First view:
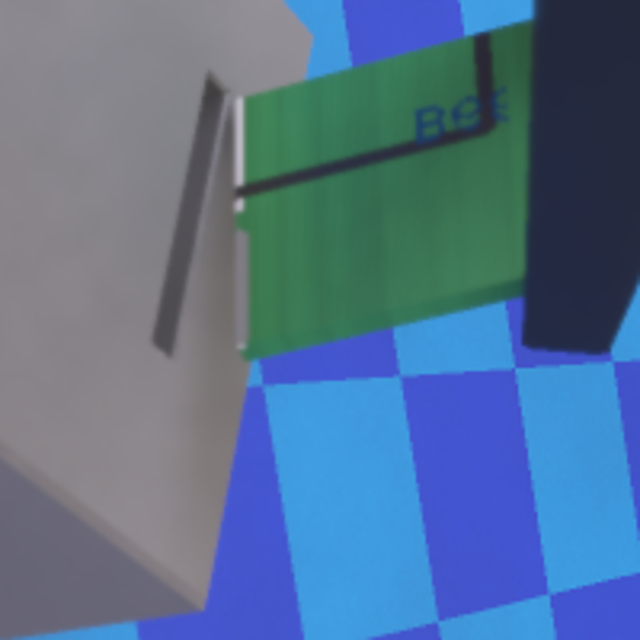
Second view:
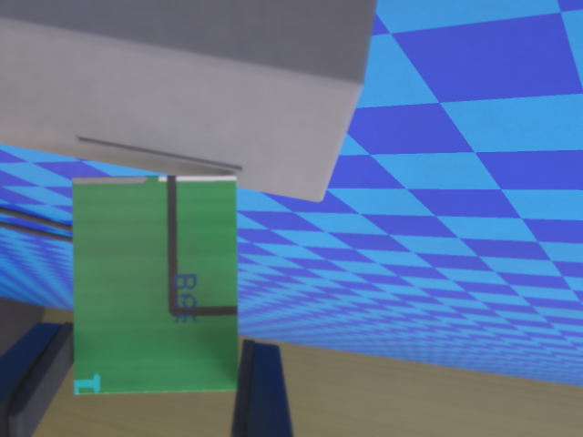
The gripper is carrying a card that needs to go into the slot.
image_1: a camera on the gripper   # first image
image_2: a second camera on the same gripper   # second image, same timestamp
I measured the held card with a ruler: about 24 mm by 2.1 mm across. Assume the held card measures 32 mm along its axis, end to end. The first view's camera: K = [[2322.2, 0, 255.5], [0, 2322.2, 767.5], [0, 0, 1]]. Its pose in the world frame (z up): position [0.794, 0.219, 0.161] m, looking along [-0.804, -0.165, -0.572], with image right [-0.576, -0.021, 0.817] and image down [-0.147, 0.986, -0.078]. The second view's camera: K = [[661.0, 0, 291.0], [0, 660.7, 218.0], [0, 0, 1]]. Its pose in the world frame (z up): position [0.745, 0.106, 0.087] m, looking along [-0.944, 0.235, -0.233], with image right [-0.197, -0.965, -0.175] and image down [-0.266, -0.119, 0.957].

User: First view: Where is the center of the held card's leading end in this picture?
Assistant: [239, 227]
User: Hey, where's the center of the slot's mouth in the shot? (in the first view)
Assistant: [192, 213]
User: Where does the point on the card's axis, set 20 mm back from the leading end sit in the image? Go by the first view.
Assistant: [491, 163]
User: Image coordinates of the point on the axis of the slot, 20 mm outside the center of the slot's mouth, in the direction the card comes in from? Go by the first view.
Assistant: [416, 153]
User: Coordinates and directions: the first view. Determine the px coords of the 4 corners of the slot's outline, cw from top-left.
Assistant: [209, 73], [228, 92], [174, 359], [153, 341]
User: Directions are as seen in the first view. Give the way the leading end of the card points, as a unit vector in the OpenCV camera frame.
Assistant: [-0.94, 0.17, 0.31]
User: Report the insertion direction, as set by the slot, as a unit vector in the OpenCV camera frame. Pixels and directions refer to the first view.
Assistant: [-0.82, 0.08, 0.57]
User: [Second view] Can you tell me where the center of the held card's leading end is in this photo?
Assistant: [155, 176]
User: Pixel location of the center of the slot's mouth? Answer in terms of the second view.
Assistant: [158, 154]
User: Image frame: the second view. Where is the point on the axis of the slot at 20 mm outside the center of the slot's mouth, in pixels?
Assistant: [126, 288]
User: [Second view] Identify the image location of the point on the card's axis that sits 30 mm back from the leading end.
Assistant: [158, 377]
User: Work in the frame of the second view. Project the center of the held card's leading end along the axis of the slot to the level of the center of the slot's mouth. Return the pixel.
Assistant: [159, 159]
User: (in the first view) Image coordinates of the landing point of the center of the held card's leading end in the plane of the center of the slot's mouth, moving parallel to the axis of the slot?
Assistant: [211, 235]
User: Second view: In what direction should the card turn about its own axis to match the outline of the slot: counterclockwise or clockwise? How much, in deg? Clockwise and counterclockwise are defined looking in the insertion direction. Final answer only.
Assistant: counterclockwise, 0.9 deg
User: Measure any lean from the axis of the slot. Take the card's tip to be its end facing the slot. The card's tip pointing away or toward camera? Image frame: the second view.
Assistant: toward
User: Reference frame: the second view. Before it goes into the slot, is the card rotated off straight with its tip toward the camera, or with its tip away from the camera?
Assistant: It's rotated with its tip toward the camera.
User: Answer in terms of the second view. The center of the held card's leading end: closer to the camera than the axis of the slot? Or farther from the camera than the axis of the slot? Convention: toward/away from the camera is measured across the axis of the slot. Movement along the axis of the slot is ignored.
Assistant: farther
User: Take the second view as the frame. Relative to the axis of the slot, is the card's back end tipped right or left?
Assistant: right
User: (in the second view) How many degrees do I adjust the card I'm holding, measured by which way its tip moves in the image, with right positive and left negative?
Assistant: 13.7°
